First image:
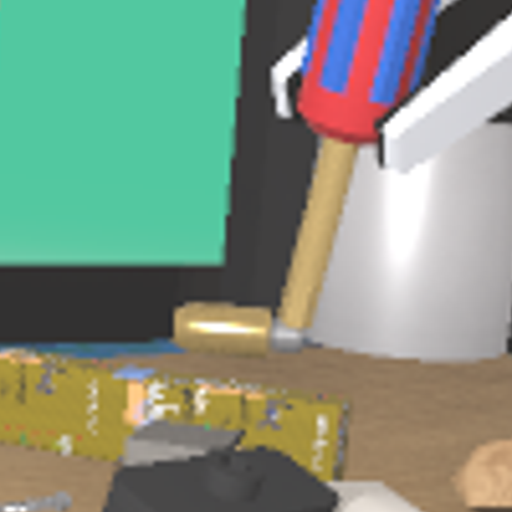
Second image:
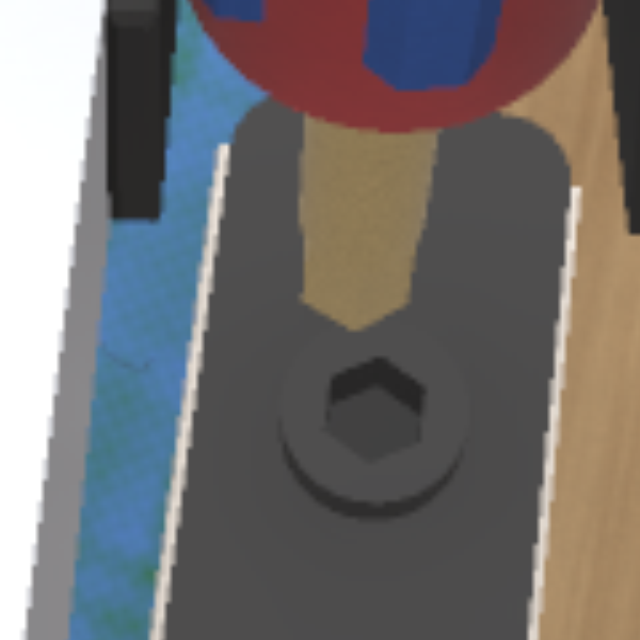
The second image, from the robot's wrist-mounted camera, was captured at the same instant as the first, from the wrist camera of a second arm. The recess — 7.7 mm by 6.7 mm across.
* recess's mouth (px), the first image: (236, 463)
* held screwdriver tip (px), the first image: (294, 323)
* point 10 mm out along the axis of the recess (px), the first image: (250, 422)
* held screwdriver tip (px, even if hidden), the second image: (354, 277)
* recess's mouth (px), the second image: (375, 409)
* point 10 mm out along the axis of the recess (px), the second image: (379, 373)
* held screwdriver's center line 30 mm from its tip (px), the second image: (378, 64)
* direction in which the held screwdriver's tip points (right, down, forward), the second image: [-0.02, 0.44, 0.90]
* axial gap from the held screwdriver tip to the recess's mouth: 34 mm
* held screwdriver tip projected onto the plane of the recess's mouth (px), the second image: (343, 413)
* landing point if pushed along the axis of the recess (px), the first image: (244, 468)
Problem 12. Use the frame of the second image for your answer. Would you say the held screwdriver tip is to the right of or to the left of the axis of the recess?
left
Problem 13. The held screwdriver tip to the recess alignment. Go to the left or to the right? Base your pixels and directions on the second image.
right
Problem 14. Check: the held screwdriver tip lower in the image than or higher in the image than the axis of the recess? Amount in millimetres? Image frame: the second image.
0 mm
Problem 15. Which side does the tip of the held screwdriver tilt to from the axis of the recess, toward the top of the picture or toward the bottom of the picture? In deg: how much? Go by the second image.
down, 5°
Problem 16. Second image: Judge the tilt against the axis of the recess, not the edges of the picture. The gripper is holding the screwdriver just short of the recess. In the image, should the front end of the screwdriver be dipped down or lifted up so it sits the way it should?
up
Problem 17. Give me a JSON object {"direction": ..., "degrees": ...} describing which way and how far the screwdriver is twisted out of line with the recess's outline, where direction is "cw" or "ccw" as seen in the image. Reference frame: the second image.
{"direction": "ccw", "degrees": 6}
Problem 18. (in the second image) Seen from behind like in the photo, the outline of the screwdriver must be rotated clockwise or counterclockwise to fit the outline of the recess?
clockwise
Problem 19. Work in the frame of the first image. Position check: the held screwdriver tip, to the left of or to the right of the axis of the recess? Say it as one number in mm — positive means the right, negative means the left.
2
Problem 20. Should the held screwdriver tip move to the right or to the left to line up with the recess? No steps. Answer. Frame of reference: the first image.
left
